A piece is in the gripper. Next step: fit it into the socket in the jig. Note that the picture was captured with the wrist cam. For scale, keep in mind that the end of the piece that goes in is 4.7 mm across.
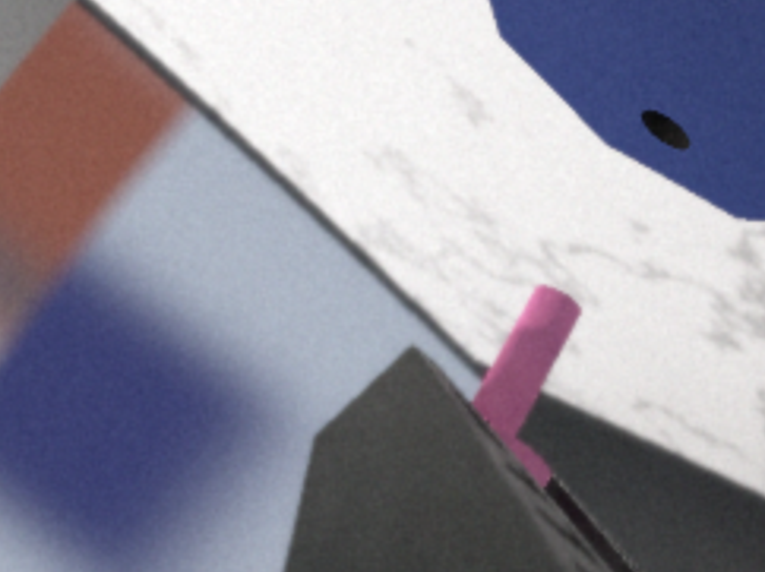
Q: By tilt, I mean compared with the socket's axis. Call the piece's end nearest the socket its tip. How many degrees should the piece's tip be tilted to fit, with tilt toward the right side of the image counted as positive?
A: 7°

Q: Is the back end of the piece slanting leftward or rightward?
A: It slants rightward.

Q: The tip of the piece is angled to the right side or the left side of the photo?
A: It is angled to the left side.

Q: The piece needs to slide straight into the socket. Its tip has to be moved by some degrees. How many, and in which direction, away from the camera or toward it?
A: 6 degrees, toward the camera.

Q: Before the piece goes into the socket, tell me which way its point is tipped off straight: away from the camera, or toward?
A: Away

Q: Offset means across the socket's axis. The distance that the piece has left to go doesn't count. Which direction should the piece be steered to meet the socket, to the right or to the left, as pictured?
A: It should be steered to the left.
